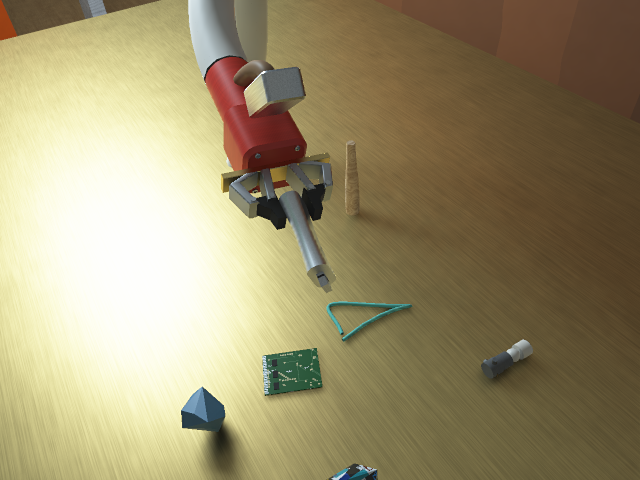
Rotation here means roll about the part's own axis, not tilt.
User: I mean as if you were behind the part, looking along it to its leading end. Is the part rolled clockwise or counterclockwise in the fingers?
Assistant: Clockwise

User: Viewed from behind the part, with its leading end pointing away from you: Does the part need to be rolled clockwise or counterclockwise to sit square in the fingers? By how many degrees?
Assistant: Counterclockwise, 27°
